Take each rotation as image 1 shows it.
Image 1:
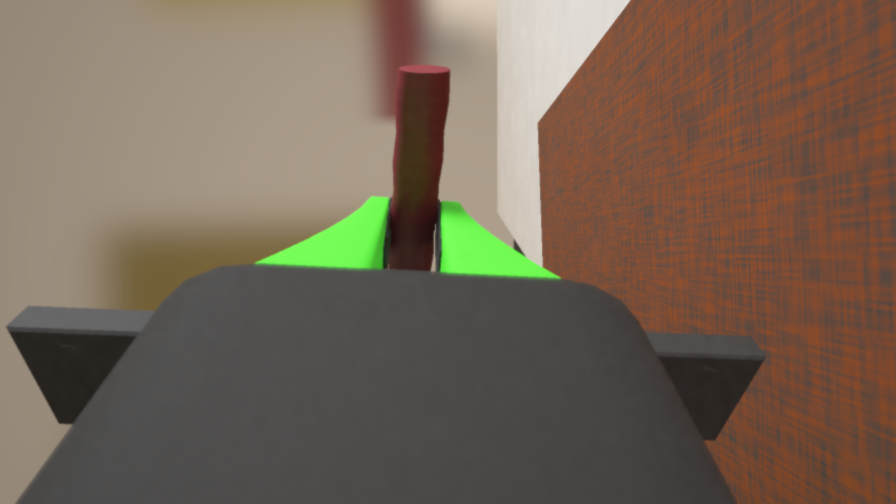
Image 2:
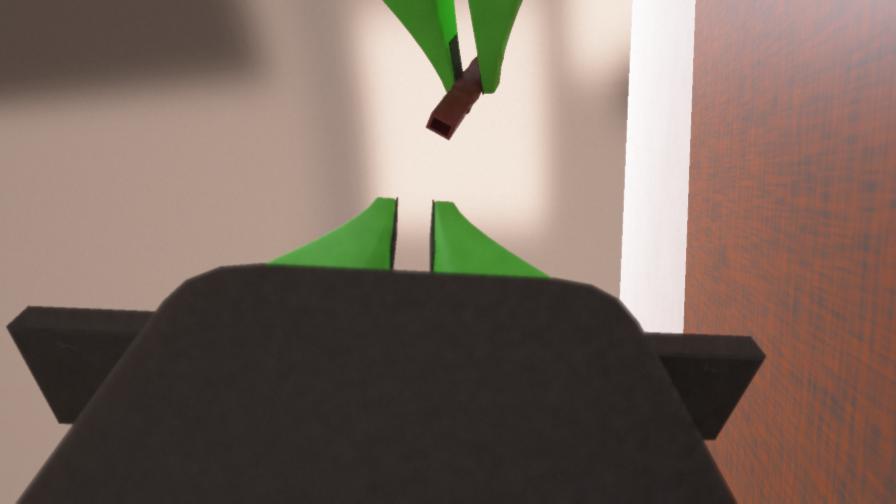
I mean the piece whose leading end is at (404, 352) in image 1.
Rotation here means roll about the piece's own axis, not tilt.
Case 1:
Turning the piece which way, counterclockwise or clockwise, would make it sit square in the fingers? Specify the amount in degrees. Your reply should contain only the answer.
clockwise, 32 degrees
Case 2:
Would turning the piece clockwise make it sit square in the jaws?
yes
